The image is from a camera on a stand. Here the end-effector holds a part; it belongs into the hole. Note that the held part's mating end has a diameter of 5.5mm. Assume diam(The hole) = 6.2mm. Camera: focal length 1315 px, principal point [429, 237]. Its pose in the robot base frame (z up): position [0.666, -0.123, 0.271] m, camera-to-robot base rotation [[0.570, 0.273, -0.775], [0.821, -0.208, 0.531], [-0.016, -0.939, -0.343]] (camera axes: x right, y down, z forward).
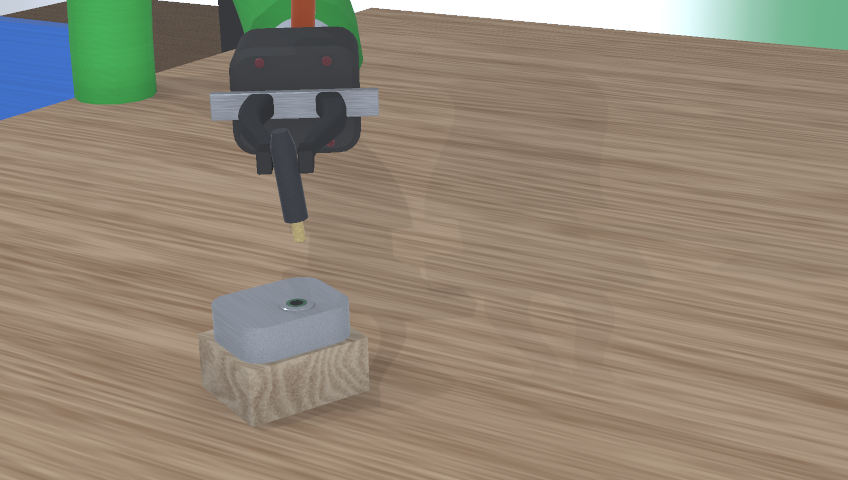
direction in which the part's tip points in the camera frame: [0.13, 0.92, 0.37]
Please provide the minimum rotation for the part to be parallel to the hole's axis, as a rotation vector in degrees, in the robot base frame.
[-7, 2, 0]
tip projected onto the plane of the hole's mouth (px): [303, 299]
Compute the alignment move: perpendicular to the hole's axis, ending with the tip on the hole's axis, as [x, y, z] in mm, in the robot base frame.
[1.3, -4.3, 0.0]
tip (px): [300, 241]
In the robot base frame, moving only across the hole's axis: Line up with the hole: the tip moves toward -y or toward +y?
-y
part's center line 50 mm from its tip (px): [280, 135]
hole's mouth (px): [296, 302]
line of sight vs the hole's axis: 67 degrees
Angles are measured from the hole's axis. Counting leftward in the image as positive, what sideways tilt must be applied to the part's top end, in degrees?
-7°
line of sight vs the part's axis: 69 degrees
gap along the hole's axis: 28.5 mm
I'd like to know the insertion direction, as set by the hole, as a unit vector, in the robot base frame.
[0.00, 0.00, -1.00]
